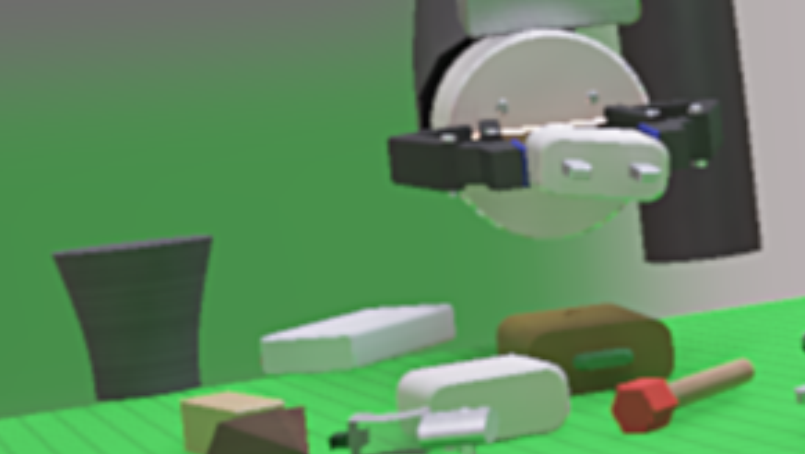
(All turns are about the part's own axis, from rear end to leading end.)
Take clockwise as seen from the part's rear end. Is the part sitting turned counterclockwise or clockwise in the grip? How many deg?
10° counterclockwise
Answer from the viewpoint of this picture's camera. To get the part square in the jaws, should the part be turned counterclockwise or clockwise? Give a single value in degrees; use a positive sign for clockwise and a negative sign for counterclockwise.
-10
